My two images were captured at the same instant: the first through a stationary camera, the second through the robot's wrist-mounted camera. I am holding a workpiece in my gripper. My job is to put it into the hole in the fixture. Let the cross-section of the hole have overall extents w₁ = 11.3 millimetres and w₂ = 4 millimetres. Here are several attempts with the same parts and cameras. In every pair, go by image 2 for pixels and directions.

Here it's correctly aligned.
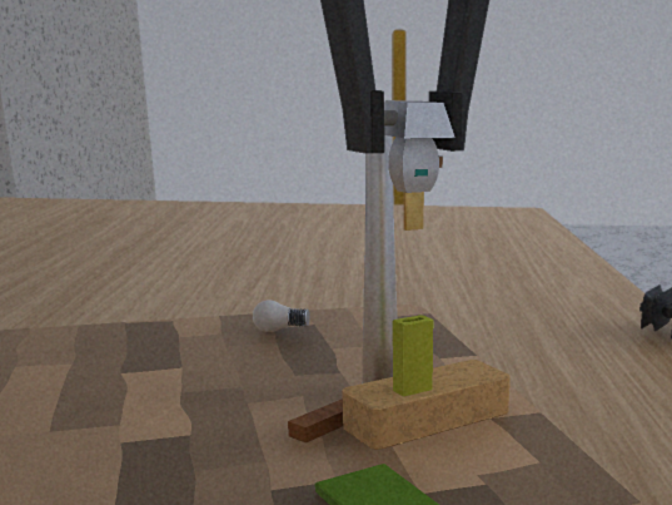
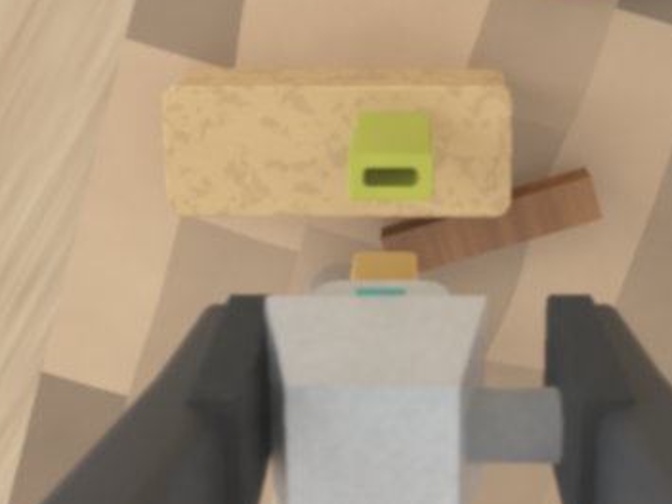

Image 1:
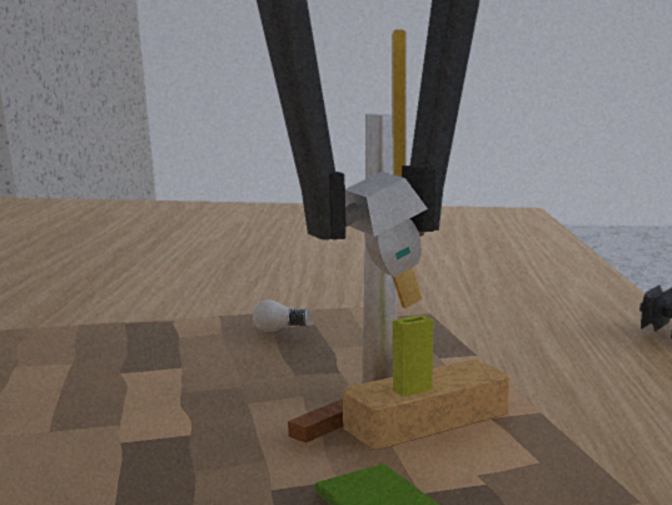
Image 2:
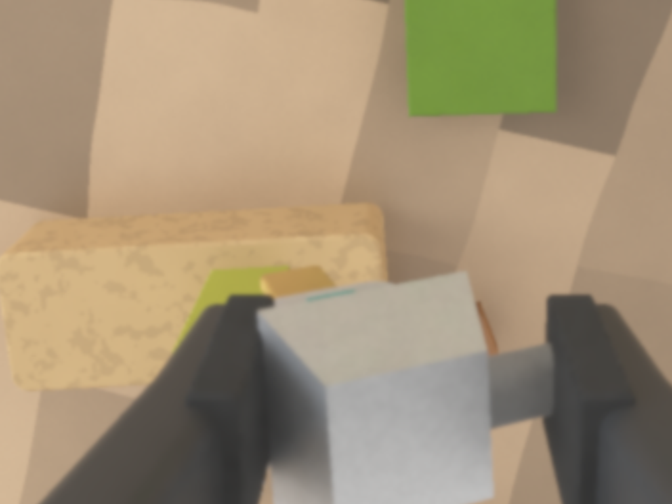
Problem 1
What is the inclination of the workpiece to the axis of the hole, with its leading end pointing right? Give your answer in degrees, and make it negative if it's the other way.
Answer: -18

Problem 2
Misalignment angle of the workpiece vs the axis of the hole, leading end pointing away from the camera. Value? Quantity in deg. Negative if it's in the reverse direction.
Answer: +10

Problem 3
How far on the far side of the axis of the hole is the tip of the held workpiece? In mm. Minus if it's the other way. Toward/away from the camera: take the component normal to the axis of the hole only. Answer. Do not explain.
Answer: -28.4
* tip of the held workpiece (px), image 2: (290, 276)

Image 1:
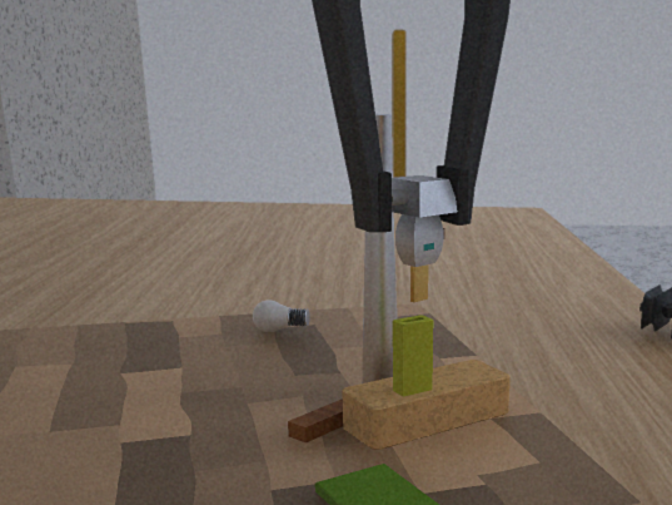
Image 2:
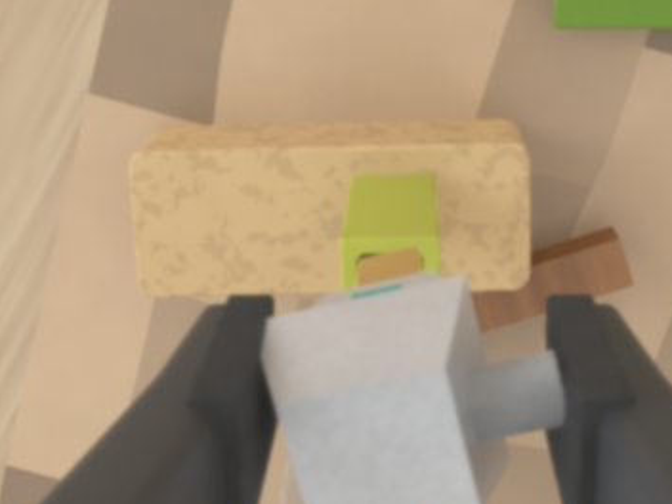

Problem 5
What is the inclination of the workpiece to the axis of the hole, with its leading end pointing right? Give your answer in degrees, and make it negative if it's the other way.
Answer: 0

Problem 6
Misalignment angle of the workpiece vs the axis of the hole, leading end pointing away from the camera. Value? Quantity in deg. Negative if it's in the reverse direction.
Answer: 0

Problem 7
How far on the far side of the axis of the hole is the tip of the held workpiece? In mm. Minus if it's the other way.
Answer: -5.4
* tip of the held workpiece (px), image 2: (390, 259)

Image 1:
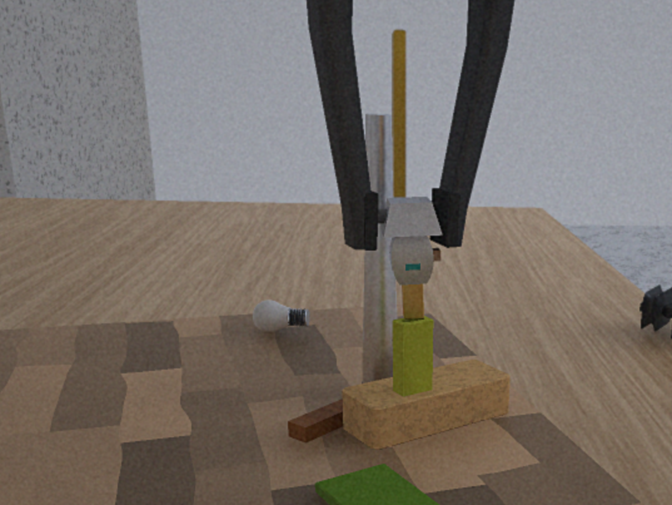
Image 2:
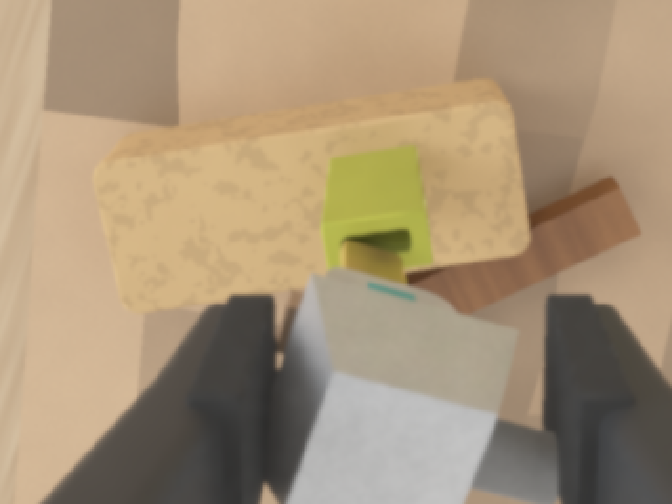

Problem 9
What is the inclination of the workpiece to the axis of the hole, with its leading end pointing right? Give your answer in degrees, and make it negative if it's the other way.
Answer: -2

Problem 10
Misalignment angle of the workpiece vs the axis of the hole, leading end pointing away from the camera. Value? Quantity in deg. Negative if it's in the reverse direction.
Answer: -1

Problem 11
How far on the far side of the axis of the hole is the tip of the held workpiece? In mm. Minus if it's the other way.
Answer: +1.4
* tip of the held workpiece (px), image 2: (371, 254)
